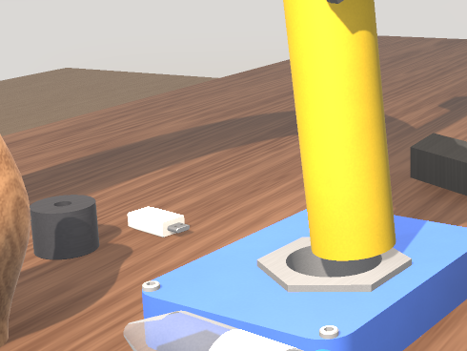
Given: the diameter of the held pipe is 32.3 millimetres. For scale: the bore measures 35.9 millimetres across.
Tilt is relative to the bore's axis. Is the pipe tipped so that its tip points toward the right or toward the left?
Its tip points toward the right.

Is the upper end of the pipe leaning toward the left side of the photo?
Yes

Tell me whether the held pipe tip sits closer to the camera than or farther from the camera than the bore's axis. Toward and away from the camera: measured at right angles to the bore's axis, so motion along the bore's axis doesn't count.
Farther

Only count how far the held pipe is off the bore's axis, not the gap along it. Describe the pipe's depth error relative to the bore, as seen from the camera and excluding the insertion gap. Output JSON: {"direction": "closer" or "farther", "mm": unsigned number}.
{"direction": "farther", "mm": 7}

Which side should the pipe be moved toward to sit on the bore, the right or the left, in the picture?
left

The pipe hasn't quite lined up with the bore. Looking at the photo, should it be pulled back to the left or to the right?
It should be pulled back to the left.
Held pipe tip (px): [353, 244]
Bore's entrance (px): [334, 259]
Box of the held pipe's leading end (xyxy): [311, 230, 395, 260]
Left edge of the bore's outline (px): [285, 260]
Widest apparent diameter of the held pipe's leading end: 85 px
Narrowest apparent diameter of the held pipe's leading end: 29 px
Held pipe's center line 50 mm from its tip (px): [340, 116]
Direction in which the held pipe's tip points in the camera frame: [0.09, 0.97, 0.23]
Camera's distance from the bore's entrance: 34.4 cm
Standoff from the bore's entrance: 3 mm
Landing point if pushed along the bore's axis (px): [353, 252]
